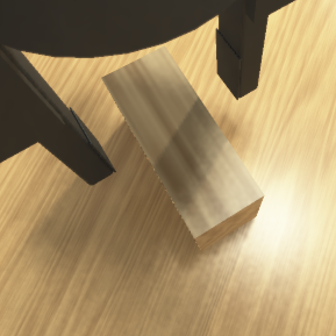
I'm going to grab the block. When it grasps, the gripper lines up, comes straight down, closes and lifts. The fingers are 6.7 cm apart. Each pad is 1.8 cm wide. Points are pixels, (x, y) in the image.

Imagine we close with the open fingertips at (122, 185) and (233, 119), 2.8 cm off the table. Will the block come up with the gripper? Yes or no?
Yes
